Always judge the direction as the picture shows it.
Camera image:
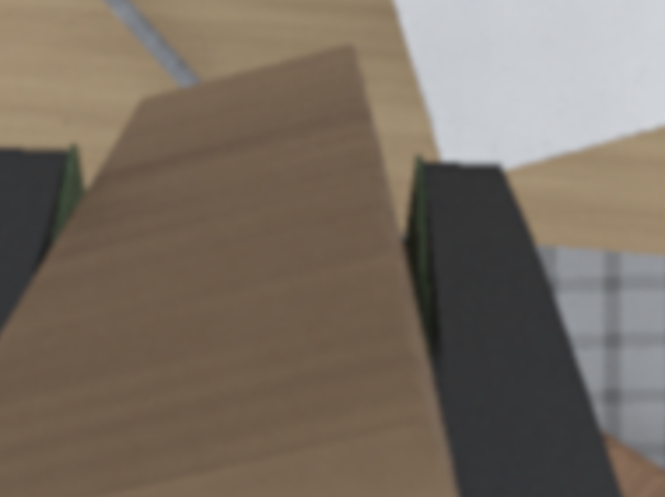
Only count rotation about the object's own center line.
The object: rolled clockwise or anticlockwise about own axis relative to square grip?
Anticlockwise
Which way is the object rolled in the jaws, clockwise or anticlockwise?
Anticlockwise
